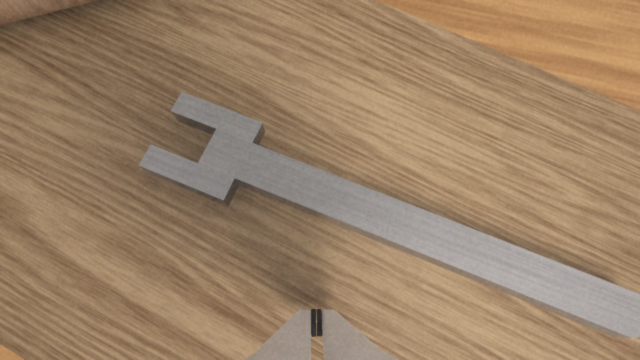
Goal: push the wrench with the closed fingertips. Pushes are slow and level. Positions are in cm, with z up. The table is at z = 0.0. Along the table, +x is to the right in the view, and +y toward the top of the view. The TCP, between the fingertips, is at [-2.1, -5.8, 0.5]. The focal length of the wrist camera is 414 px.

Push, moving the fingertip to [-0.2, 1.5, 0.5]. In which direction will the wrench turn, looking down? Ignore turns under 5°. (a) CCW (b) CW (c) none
b

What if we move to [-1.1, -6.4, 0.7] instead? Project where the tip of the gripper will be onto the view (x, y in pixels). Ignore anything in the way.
[342, 331]
